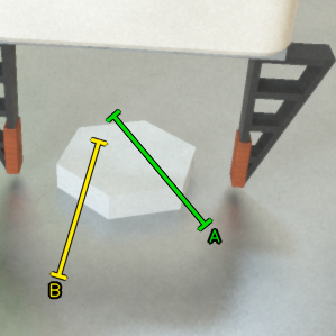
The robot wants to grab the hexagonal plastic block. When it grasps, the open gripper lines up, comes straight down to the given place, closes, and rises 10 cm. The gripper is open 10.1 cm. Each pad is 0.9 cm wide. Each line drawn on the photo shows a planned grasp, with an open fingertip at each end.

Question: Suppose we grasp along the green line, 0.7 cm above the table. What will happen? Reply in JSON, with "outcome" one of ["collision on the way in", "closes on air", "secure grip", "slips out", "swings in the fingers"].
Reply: {"outcome": "secure grip"}
